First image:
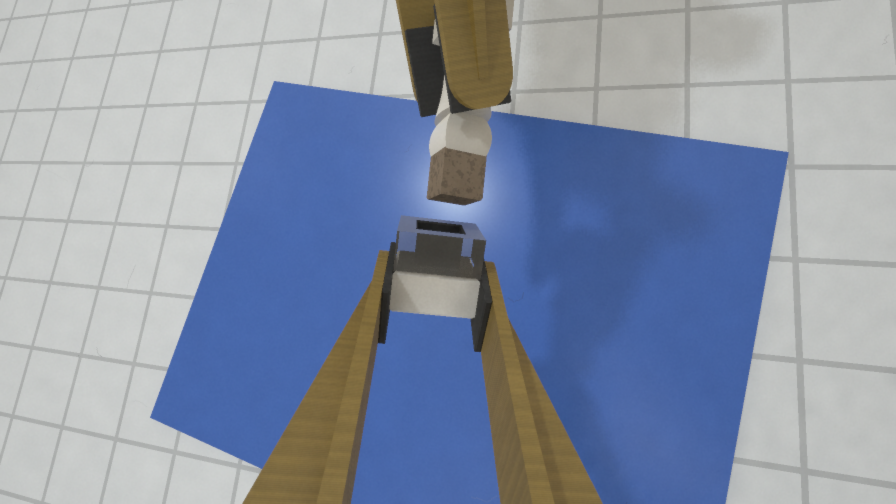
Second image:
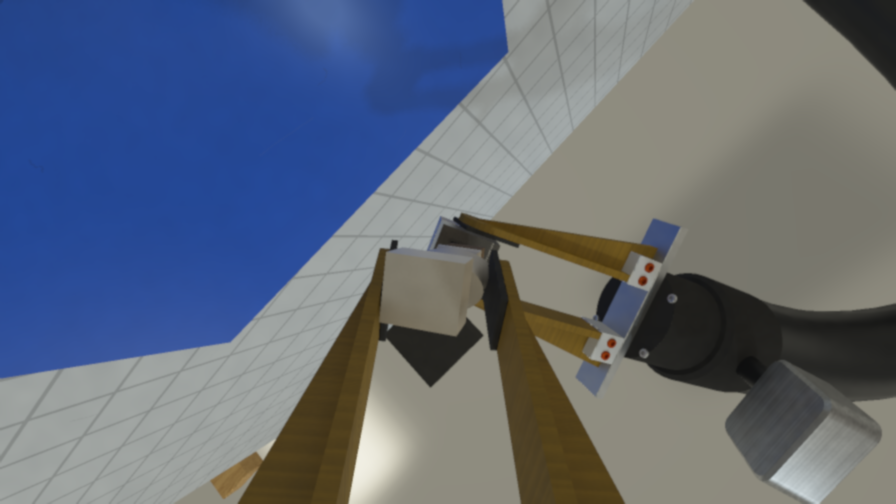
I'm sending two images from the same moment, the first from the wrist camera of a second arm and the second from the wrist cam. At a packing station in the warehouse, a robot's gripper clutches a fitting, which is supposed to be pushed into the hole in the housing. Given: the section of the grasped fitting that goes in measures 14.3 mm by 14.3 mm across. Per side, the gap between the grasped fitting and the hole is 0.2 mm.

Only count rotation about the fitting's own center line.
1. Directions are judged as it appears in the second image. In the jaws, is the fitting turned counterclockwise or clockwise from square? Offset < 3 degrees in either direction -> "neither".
neither
